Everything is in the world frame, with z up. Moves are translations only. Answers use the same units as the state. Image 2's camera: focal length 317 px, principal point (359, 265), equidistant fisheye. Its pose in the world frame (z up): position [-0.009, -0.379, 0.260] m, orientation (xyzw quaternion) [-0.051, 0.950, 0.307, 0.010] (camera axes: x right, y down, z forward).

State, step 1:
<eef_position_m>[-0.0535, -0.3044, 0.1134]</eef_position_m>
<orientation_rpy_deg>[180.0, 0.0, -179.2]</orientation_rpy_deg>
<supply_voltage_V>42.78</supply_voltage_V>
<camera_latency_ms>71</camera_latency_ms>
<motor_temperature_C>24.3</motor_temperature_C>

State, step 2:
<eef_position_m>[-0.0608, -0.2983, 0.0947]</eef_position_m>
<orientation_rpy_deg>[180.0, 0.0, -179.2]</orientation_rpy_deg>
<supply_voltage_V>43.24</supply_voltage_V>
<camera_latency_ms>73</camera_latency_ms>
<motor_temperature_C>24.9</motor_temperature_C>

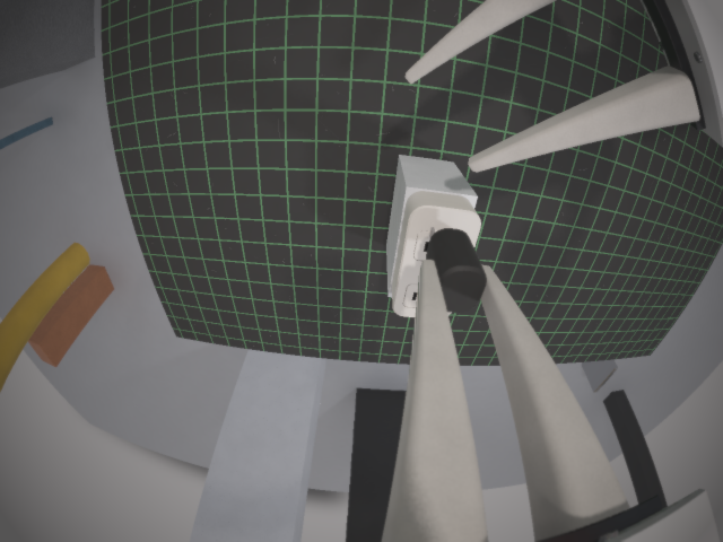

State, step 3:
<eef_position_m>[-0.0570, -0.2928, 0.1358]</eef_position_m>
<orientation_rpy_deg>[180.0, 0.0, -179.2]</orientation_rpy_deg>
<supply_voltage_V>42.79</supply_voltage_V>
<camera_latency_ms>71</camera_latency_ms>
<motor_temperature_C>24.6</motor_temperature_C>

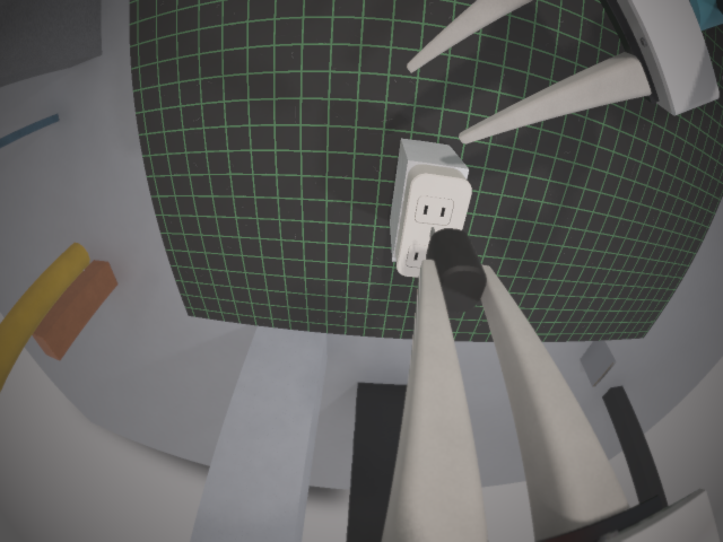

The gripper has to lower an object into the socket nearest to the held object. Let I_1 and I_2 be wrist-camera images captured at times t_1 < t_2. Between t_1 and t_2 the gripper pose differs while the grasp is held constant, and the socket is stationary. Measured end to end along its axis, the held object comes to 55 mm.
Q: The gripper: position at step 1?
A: [-0.0535, -0.3044, 0.1134]
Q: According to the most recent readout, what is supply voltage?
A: 42.79 V
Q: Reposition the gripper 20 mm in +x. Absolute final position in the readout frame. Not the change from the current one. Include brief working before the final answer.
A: Now at [-0.0570, -0.2928, 0.1358]
Move by [0.0200, 0.0000, 0.0000]
x: -0.0570 + 0.0200 = -0.0370
y: -0.2928 + 0.0000 = -0.2928
z: 0.1358 + 0.0000 = 0.1358
=> [-0.0370, -0.2928, 0.1358]
